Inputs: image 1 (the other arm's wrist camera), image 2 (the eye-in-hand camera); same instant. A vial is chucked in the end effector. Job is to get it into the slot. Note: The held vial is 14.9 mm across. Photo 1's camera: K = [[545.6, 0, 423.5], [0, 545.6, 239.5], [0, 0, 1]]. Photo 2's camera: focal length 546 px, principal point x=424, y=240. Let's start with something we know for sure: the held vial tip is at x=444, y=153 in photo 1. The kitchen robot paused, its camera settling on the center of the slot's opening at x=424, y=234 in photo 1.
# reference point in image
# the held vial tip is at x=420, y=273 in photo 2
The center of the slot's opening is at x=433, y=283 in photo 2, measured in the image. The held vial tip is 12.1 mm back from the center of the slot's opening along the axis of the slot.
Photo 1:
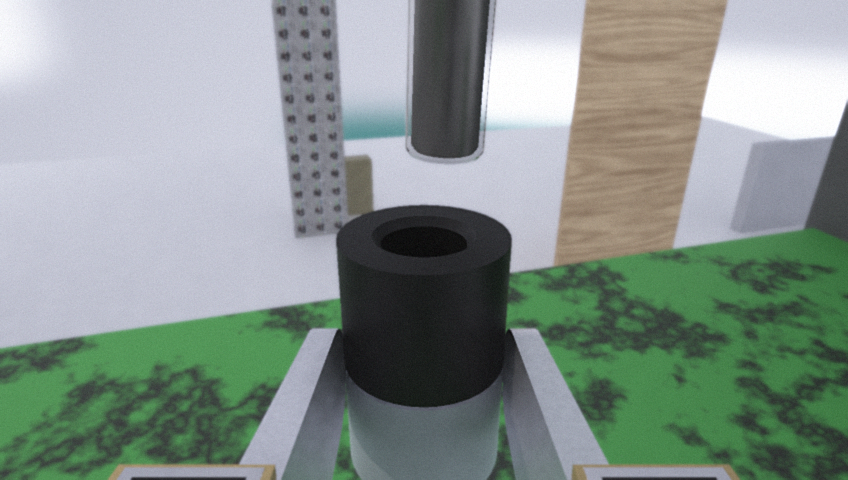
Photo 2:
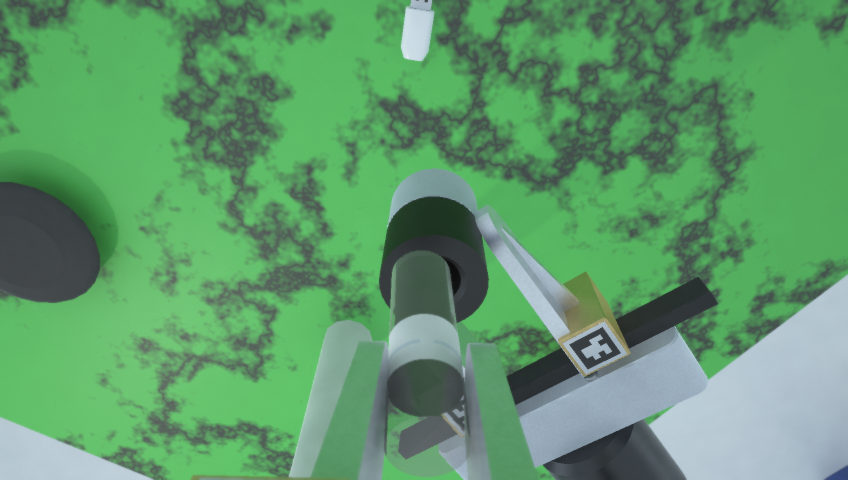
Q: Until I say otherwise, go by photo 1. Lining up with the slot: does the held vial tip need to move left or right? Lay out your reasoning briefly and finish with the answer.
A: Tip at x=444, y=153, slot at x=424, y=234
Gap along the axis ≈ 12.1 mm
Pushed straight in, it lands at x=443, y=213
Its miss has a component of 19.1 px right
Scale that way ≈ 5.28 px/mm
Offset = 19.1 / 5.28 = 3.6 mm
Answer: Left
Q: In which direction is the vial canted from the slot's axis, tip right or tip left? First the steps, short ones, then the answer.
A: Tip at x=444, y=153
20 mm back along its center line: x=450, y=42
If it were straight, that would be at x=445, y=41
The difference has a component of 4.0 px right
At about 5.74 px/mm, that's 4.0 / 5.74 = 0.7 mm
Its back end leans asin(0.7 / 20) = 2° that way, so its tip points left
Answer: Left
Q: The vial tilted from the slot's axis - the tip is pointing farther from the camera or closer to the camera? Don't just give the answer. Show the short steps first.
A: If it were straight, the vial would be seen about 75° from end-on
It's seen about 74° from end-on
Its back end leans 75 - 74 = 1° closer to the camera, so its tip points farther from the camera
Answer: Farther
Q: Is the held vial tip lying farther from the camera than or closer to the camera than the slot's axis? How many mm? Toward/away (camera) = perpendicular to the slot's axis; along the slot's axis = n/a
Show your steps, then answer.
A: Photo 1: tip at x=444, y=153, slot at x=424, y=234
Photo 2: tip at x=420, y=273, slot at x=433, y=283
Let g be the gap along the axis, d the offset away from photo 1's camera, and s the offset to the right in photo 1
s ≈ 3.6 mm
In photo 1 it looks 15.4 mm out along the axis: 0.92 g + 0.4 d - 0.01 s = 15.4
In photo 2 it looks -2.6 mm out along the axis: 0.55 g - 0.68 d - 0.48 s = -2.6
Solving: g = 12.0 mm, d = 11.0 mm
Answer: Farther, 11.0 mm
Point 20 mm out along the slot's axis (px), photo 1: x=424, y=123
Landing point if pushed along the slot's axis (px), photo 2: x=421, y=250
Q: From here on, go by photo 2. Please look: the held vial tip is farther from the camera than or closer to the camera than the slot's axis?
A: Closer
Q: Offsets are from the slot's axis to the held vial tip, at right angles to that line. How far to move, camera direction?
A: 10.9 mm away from the camera.
